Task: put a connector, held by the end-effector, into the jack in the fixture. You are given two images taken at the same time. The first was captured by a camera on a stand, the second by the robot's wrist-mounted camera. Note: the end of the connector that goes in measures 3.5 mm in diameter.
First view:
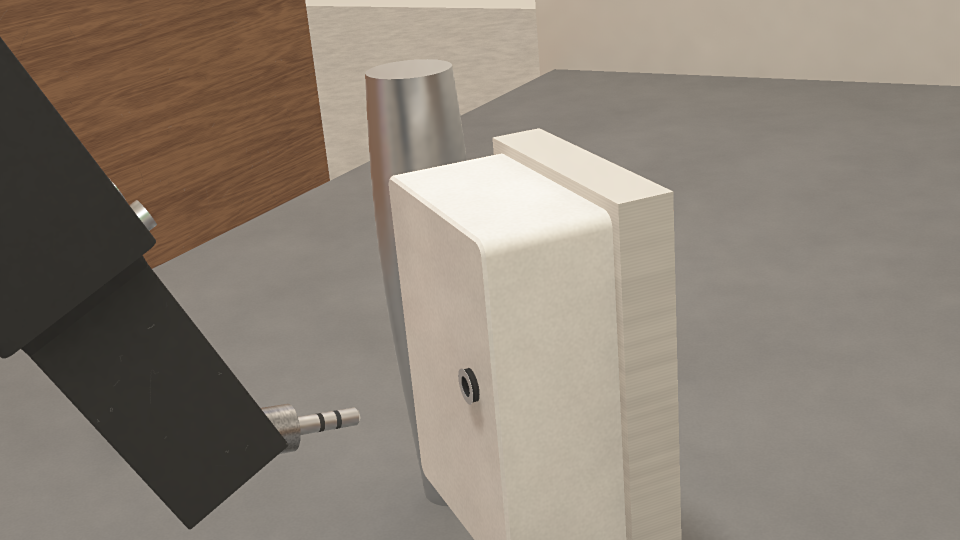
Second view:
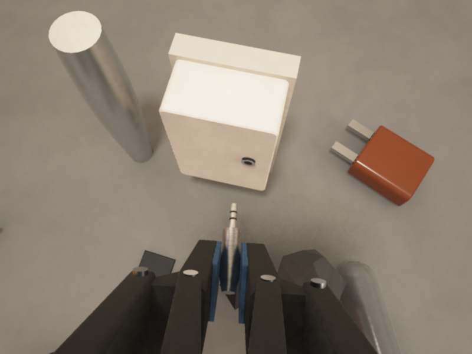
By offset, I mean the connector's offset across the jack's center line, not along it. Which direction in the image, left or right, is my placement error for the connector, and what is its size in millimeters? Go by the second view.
Left, 2.1 mm
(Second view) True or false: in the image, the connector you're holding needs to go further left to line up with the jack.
False
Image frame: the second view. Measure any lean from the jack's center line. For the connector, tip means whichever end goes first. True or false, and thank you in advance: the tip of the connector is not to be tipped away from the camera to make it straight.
True
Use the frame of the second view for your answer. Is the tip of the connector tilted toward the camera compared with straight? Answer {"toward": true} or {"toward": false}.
{"toward": false}
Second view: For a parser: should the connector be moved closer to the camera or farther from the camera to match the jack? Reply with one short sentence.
It should be moved closer to the camera.
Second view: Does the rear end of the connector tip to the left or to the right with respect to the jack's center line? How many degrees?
9° right
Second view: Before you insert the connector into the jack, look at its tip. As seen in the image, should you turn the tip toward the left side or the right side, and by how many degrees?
The right side, 9 degrees
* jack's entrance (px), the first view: [465, 386]
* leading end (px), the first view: [357, 415]
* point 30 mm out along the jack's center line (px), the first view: [320, 426]
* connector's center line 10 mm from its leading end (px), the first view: [310, 424]
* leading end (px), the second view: [234, 204]
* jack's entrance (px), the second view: [248, 163]
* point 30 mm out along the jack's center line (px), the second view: [234, 220]
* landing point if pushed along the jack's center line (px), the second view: [243, 163]
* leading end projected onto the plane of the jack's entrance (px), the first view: [462, 387]
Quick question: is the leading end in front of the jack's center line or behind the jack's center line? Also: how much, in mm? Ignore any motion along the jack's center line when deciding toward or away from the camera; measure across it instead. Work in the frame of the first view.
2.4 mm behind
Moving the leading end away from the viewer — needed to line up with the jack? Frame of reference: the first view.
no
